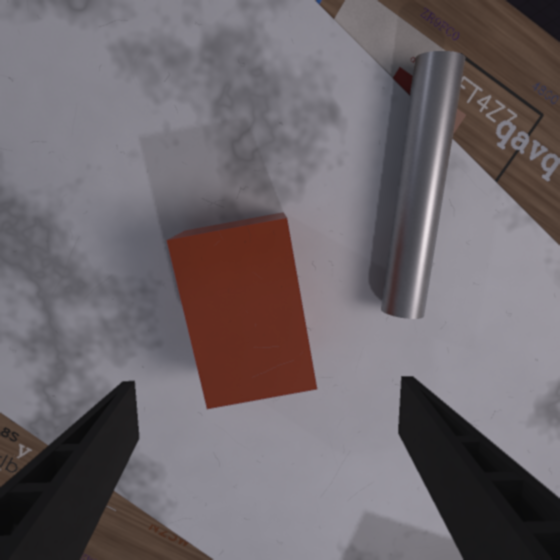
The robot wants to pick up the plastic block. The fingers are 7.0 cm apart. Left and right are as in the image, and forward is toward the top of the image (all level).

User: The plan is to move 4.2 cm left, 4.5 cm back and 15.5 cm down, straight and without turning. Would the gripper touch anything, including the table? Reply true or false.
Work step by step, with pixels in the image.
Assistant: Path of the gripper's tip: (269, 407) to (201, 352)
Height above the table: 13.9 cm to -1.6 cm
After 10.1 cm, a finger hits the plastic block at (294, 378).
Answer: true

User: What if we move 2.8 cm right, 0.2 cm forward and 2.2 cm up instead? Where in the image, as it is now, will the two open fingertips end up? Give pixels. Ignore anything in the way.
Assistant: (238, 452) and (556, 445)

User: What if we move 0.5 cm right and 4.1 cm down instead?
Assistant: (184, 352) and (378, 349)

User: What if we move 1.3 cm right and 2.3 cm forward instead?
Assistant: (181, 326) and (453, 322)

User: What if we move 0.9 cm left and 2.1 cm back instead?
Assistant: (111, 480) and (364, 474)

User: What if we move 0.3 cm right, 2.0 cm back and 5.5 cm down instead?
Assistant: (189, 387) and (364, 384)

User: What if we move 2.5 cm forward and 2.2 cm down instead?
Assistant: (153, 297) and (382, 294)

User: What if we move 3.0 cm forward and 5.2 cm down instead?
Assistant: (173, 264) and (362, 262)

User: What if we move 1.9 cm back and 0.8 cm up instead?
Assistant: (133, 494) and (403, 487)
